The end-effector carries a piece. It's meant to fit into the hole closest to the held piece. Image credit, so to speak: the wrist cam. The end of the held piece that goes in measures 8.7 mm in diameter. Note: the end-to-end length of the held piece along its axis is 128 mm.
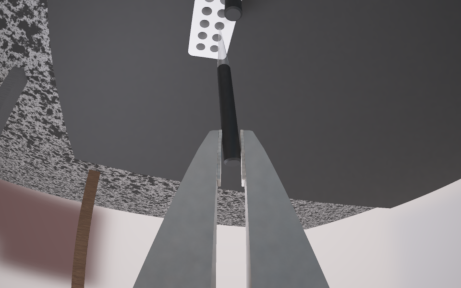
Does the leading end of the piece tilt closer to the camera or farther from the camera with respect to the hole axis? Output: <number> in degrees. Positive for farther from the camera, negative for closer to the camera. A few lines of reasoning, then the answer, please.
If it were straight, the piece would be seen about 32° from end-on
It's seen about 32° from end-on
Its back end leans 32 - 32 = 0°
Final answer: 0

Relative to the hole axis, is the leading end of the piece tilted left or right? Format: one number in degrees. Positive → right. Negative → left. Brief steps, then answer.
Leading end at (219, 29)
50 mm back along its center line: (223, 64)
If it were straight, that would be at (217, 65)
The difference has a component of 5.8 px right
At about 1.39 px/mm, that's 5.8 / 1.39 = 4.2 mm
Its back end leans asin(4.2 / 50) = 5° that way, so its leading end points left
Final answer: -5
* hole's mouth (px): (219, 26)
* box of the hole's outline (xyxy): [214, 21, 224, 30]
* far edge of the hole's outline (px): (219, 30)
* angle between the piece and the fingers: 11 deg
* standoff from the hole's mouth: 6.4 mm
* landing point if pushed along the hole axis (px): (220, 25)
